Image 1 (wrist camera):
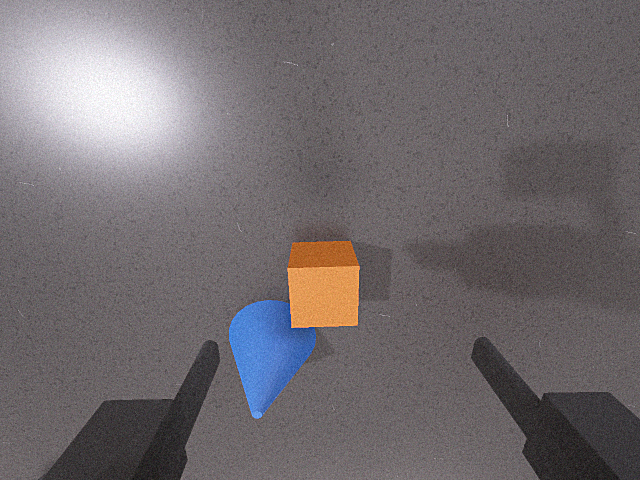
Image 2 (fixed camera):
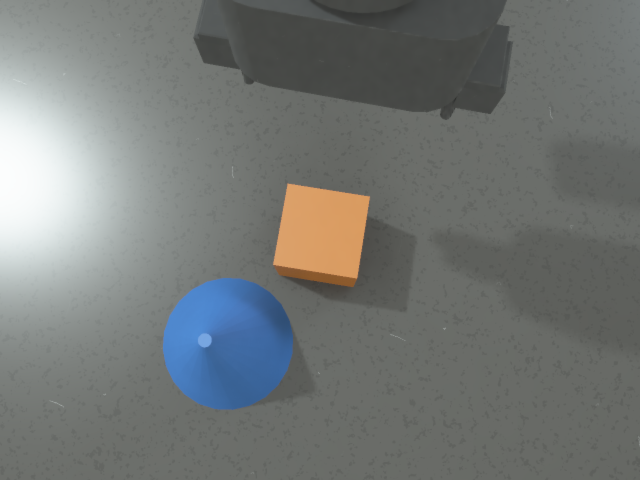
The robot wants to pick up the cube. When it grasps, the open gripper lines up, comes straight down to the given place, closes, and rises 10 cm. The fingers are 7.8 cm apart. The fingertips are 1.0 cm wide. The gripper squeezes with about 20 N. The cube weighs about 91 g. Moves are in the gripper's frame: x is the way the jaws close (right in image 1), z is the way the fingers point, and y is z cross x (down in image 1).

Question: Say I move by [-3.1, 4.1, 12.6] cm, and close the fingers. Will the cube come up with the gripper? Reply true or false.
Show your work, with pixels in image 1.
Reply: Open fingertips: [235, 277] and [337, 276]
Their height above the table: 1.7 cm
Way in: a finger hits the cube at [343, 303].
Answer: false

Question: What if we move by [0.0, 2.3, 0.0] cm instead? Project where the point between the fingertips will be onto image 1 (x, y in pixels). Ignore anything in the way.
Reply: [344, 404]

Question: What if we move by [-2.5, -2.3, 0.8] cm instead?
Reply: [264, 270]
